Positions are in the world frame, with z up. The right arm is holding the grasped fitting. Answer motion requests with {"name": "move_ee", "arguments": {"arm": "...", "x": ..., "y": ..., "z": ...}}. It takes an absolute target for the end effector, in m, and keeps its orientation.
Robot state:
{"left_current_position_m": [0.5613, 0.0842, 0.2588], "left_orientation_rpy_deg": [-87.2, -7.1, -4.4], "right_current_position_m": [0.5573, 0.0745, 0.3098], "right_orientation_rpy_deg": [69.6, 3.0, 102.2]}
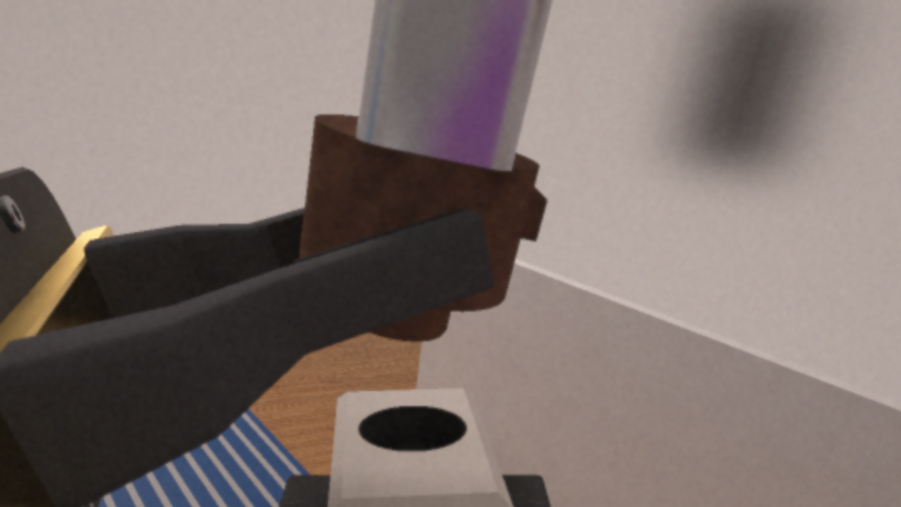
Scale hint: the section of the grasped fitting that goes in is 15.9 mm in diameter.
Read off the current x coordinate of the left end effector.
0.5613 m
